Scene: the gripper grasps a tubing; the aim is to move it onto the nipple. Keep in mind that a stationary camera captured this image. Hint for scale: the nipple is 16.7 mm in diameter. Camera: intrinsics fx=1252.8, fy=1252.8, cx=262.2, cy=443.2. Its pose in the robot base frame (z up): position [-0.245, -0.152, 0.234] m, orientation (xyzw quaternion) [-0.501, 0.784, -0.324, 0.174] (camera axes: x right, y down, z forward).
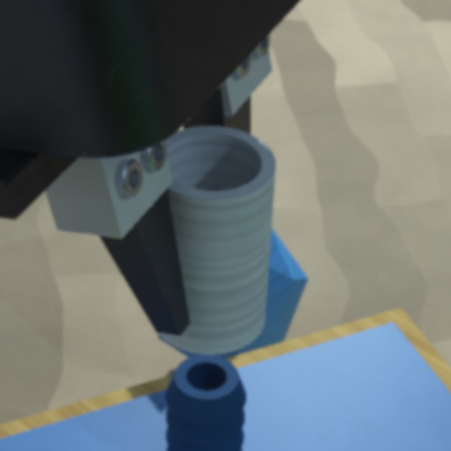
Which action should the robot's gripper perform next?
It's lined up and straight, so slide it straight on.
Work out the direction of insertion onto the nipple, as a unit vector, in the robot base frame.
[0.00, 0.00, -1.00]
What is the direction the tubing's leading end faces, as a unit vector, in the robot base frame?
[0.00, 0.00, -1.00]
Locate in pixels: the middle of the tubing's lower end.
[208, 316]
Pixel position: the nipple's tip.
[206, 376]
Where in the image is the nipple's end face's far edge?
[207, 354]
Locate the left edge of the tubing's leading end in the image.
[151, 315]
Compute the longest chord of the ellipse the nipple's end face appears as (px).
65
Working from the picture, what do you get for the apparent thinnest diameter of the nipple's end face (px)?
45
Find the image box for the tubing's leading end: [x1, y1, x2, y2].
[151, 280, 264, 355]
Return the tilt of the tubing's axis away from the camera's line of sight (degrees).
49
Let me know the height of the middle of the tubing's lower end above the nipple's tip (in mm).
15.8
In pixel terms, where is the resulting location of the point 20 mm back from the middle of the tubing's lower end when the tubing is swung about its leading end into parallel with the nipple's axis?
[210, 232]
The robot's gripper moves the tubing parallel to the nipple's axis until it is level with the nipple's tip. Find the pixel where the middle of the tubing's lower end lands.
[206, 376]
